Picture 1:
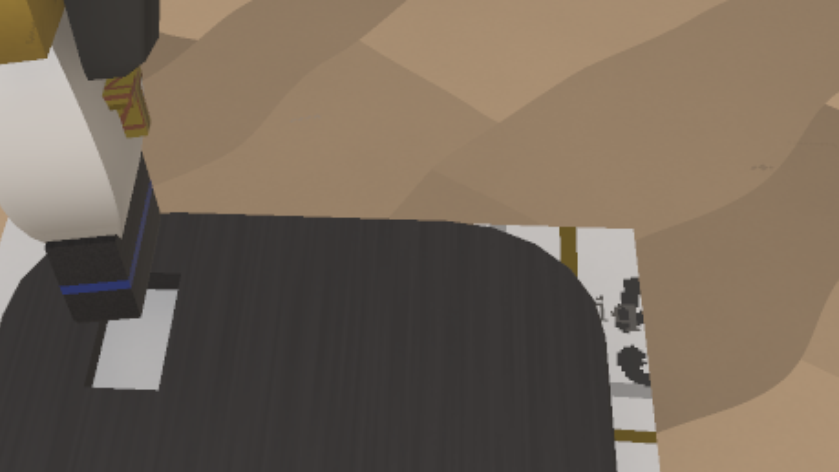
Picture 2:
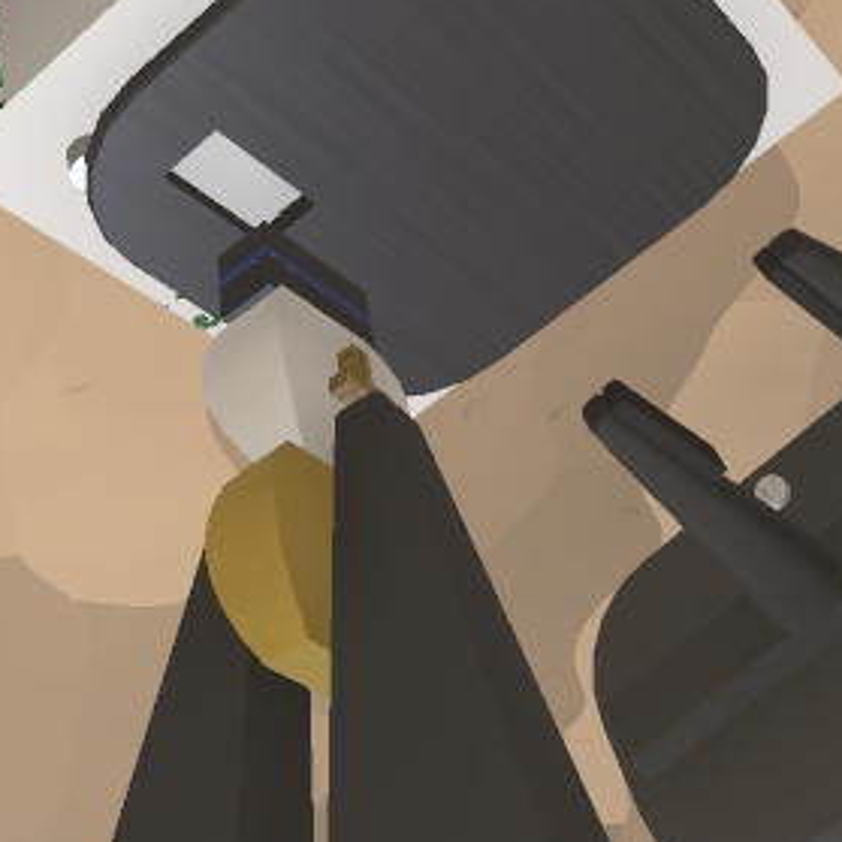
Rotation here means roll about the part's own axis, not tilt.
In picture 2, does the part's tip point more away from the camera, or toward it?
away
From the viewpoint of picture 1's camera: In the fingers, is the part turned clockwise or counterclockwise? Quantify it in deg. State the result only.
counterclockwise, 2.8°
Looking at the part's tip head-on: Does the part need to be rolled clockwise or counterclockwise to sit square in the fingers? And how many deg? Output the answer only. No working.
counterclockwise, 2.8°
